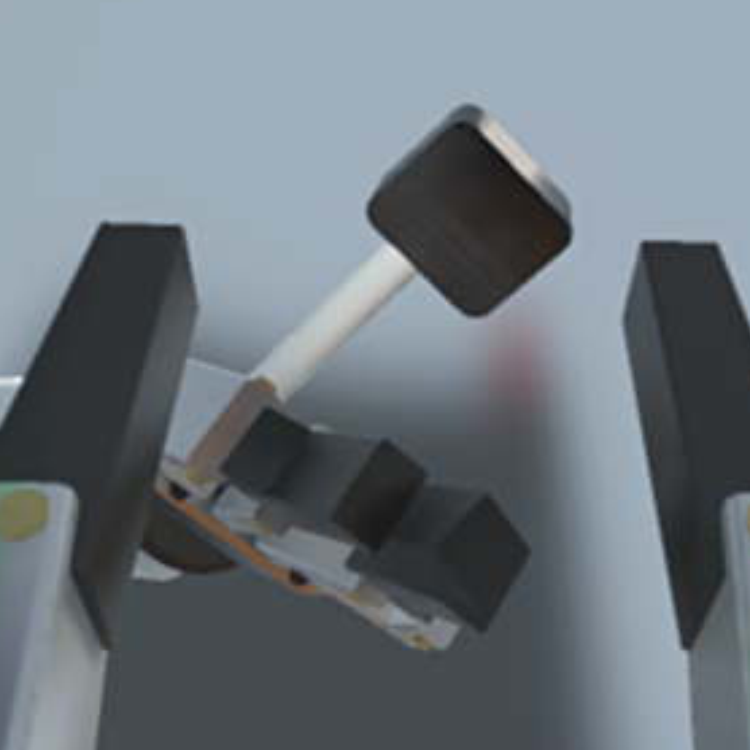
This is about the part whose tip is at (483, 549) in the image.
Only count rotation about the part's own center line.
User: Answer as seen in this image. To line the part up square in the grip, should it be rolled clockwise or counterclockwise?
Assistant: counterclockwise
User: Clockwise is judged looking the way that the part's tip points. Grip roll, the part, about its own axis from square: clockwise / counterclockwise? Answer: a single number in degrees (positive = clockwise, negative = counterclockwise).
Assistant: -14
